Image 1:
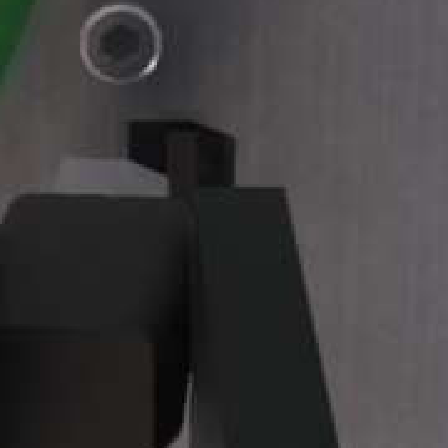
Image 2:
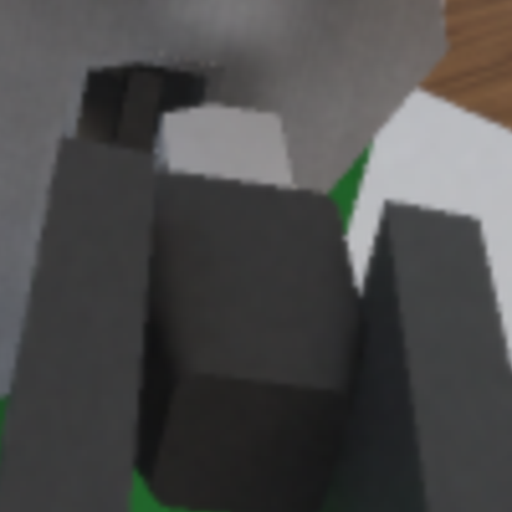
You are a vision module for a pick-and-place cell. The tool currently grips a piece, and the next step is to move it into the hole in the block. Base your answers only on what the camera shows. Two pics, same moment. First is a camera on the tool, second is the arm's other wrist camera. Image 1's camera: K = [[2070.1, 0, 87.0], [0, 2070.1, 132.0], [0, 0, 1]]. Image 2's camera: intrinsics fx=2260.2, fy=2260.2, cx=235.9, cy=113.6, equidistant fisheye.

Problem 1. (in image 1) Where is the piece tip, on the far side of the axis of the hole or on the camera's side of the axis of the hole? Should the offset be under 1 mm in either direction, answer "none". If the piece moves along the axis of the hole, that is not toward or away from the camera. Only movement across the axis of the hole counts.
none

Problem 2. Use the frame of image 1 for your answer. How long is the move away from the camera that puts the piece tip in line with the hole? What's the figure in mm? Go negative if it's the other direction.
-0.6

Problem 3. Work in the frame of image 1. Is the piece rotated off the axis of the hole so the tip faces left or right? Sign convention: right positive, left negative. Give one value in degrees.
6

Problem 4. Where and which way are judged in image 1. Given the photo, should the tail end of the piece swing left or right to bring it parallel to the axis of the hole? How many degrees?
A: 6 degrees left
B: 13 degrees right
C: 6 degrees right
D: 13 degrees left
C

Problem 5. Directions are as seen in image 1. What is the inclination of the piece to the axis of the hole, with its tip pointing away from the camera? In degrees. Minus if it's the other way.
-1

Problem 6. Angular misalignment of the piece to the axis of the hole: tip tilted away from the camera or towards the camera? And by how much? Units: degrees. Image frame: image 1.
Towards, 1 degree

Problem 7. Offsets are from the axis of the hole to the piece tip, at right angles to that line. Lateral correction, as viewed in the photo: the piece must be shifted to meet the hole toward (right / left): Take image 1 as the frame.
Right

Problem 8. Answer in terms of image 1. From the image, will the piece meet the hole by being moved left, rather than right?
No
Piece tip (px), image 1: (116, 212)
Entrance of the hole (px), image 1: (181, 177)
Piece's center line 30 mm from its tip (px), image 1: (70, 396)
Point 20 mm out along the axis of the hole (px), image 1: (195, 272)
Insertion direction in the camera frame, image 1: [0.00, -0.28, 0.96]
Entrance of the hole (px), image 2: (137, 119)
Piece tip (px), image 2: (209, 158)
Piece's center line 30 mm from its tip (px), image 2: (248, 443)
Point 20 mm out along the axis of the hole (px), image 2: (116, 291)
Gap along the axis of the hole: 4.9 mm
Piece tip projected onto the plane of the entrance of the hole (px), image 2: (212, 120)
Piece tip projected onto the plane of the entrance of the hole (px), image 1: (115, 190)

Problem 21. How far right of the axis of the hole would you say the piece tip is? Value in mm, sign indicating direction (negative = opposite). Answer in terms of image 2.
4.9
